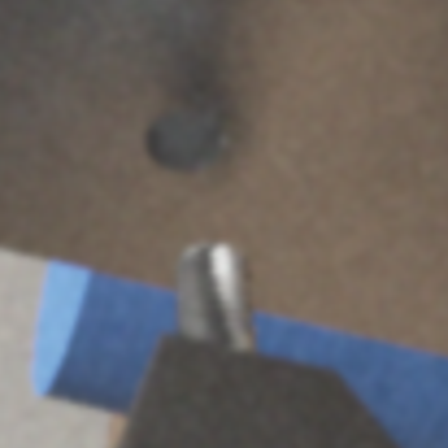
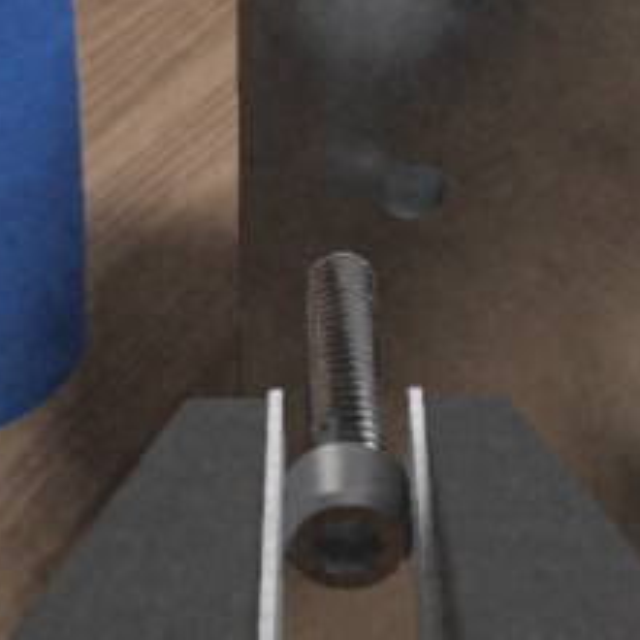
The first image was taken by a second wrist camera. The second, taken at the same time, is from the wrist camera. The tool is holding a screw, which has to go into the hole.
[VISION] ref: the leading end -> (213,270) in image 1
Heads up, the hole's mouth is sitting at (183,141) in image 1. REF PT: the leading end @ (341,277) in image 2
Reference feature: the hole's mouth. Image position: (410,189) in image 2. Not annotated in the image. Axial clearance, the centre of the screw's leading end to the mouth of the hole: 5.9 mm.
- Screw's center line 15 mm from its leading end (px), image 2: (345,440)
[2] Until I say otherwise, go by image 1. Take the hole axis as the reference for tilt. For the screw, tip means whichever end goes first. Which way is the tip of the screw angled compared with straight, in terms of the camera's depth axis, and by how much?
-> Away from the camera, 4°
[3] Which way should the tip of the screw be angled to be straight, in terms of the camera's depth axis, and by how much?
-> Toward the camera, 4°
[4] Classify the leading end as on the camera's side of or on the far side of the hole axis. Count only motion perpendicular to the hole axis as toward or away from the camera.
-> Far side
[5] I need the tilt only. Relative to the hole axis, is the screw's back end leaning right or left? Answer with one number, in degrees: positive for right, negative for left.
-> 1
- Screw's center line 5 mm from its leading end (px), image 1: (216,324)
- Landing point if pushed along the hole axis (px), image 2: (345,225)
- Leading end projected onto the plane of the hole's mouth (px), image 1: (212,208)
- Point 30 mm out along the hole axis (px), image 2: (405,530)
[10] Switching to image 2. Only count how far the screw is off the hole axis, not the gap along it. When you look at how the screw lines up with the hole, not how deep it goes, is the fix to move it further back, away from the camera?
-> No
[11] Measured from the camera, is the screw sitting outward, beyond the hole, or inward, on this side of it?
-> Outward
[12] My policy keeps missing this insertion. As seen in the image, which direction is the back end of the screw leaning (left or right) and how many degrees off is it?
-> Right, 4 degrees
